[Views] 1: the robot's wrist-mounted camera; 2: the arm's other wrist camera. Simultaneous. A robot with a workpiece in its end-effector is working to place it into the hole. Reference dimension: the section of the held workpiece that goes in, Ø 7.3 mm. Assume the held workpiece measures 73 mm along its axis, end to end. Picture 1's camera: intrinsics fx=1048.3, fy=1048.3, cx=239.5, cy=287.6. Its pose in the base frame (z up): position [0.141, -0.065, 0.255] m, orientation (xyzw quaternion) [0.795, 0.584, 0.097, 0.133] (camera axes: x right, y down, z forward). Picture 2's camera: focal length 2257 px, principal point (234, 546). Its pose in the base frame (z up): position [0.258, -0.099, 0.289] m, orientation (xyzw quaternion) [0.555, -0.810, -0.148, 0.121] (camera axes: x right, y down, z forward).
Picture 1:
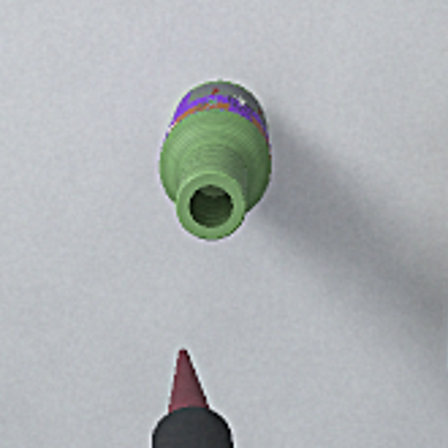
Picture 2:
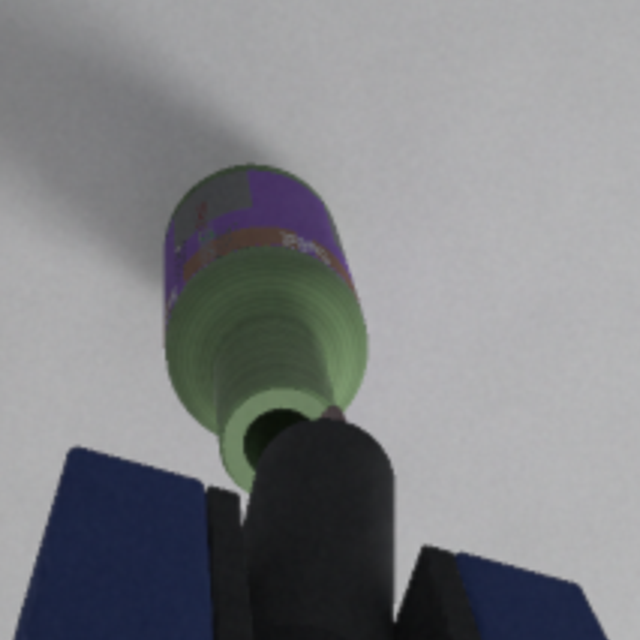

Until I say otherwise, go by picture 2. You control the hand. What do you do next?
Swing the workpiece's tail end 5° to the right and 7° further from the camera, pivoting on its tip. Shift the workpiece 5.2 mm to the left and 13.6 mm further from the camera. Then guide it straight in.
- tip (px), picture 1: (183, 353)
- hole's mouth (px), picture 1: (211, 206)
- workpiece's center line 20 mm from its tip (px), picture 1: (190, 424)
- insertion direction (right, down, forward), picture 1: [0.00, -0.32, 0.95]
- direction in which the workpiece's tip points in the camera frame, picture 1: [-0.10, -0.42, 0.90]
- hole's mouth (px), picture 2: (281, 444)
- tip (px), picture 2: (333, 413)
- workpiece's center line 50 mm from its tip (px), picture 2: (310, 593)
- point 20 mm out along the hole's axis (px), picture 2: (292, 517)
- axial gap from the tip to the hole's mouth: 32.8 mm
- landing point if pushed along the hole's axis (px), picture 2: (309, 305)
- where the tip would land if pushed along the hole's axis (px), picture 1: (192, 283)
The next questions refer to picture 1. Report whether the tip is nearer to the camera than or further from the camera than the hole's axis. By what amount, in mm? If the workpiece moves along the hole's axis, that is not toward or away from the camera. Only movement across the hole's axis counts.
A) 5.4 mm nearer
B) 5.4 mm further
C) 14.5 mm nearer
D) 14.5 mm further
D
